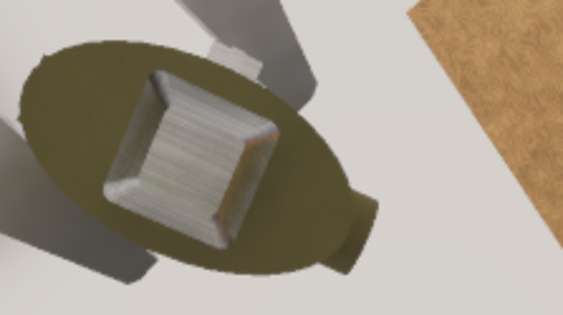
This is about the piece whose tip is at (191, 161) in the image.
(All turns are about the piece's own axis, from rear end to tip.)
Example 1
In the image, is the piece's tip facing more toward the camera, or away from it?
Toward
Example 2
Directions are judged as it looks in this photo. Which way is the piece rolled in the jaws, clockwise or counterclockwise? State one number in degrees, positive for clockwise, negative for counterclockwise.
-20
